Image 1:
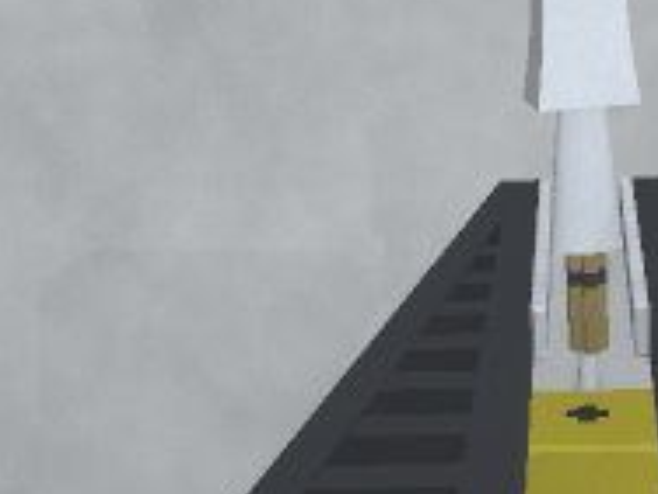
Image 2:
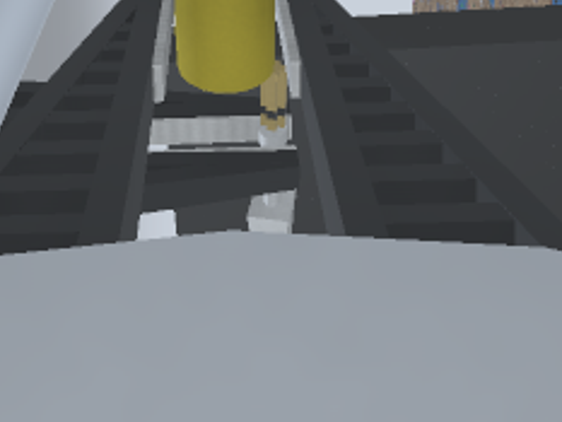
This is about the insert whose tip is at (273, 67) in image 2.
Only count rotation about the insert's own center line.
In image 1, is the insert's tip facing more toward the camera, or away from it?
away
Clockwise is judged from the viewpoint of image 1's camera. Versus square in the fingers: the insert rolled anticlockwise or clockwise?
anticlockwise
